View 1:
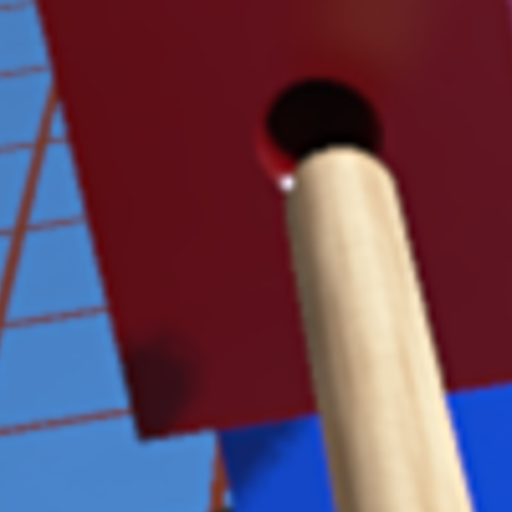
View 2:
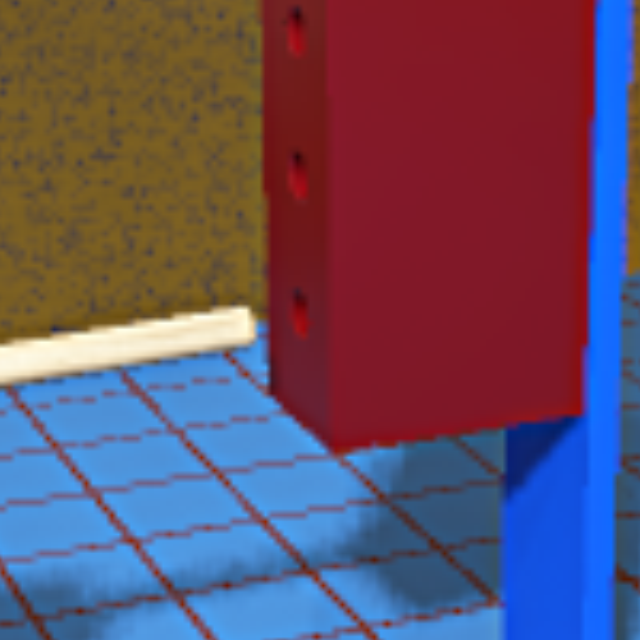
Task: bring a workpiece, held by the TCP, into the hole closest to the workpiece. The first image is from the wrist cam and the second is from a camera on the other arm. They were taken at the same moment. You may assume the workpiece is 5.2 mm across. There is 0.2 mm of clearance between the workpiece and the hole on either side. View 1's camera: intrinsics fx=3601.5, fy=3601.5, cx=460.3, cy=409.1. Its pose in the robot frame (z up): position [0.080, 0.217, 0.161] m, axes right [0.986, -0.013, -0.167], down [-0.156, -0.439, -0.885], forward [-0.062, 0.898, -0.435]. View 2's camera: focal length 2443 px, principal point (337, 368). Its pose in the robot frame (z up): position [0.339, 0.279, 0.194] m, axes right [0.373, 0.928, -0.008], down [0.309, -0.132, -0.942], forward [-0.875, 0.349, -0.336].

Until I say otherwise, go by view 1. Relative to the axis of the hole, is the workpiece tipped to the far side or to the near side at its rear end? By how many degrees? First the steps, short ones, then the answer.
Tip at (339, 199)
30 mm back along its center line: (394, 470)
If it were straight, that would be at (326, 487)
The difference has a component of 18.8 px to the near side
At about 22.13 px/mm, that's 18.8 / 22.13 = 0.8 mm
Its rear end leans asin(0.8 / 30) = 2° that way, so its tip points to the far side
=> near side, 2°
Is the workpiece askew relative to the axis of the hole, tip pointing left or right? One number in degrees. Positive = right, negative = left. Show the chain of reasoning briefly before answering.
Tip at (339, 199)
30 mm back along its center line: (394, 470)
If it were straight, that would be at (326, 487)
The difference has a component of 66.6 px right
At about 24.87 px/mm, that's 66.6 / 24.87 = 2.7 mm
Its rear end leans asin(2.7 / 30) = 5° that way, so its tip points left
=> -5
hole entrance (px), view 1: (319, 137)
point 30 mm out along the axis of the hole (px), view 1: (303, 401)
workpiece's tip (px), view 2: (247, 327)
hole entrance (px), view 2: (299, 314)
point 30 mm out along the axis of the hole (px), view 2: (70, 345)
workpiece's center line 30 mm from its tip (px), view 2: (21, 364)
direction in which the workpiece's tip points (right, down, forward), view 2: [0.89, -0.15, 0.43]
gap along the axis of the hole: 7.4 mm
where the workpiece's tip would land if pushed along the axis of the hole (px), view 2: (302, 320)
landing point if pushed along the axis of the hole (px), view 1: (342, 141)
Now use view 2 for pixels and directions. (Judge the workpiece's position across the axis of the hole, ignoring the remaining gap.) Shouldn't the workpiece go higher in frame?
Yes
